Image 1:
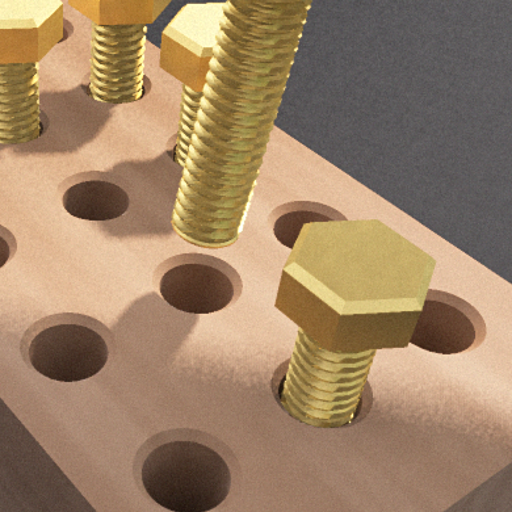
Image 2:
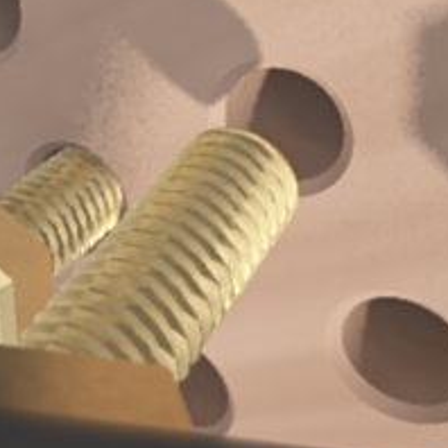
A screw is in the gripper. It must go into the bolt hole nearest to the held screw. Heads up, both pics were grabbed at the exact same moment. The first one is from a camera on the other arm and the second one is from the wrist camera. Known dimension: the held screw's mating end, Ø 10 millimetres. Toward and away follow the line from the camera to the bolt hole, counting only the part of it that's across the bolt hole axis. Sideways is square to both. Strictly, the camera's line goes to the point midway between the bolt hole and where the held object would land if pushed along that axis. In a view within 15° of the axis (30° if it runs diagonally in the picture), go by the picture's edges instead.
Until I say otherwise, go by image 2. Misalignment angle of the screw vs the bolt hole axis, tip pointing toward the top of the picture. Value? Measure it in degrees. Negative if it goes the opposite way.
5
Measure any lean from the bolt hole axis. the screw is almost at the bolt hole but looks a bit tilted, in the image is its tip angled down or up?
its tip is angled up.
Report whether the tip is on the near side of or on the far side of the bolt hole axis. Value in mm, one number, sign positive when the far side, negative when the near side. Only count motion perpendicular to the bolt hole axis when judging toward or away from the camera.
-0.3
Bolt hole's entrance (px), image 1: [197, 282]
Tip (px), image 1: [205, 228]
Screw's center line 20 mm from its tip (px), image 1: [240, 99]
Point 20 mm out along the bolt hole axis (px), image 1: [213, 168]
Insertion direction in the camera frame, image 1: [-0.01, 0.69, 0.73]
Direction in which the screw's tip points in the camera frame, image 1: [-0.13, 0.70, 0.70]
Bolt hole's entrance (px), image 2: [277, 129]
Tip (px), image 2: [240, 177]
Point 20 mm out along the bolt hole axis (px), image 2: [171, 230]
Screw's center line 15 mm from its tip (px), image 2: [156, 286]
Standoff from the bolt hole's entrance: 9.5 mm
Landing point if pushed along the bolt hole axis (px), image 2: [285, 133]
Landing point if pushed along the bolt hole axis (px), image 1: [197, 279]
